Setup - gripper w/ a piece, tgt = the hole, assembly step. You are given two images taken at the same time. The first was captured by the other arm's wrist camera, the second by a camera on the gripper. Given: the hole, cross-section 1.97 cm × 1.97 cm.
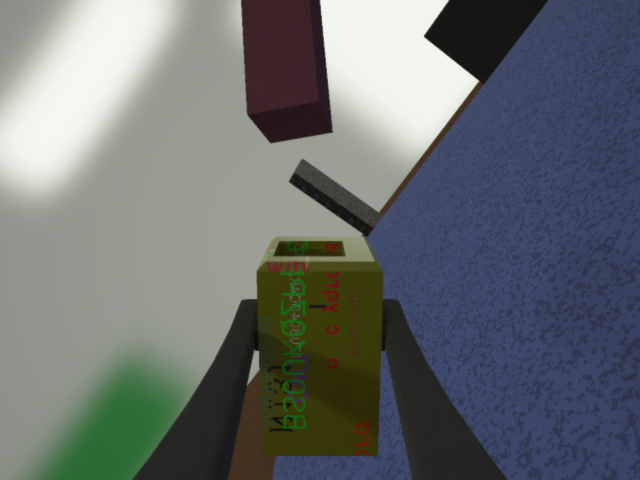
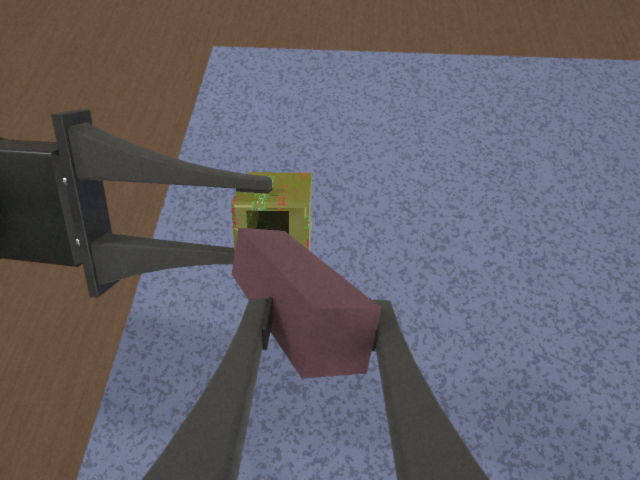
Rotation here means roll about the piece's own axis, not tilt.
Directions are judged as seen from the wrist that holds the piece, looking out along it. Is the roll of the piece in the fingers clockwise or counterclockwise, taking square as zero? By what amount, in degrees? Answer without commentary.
10° clockwise
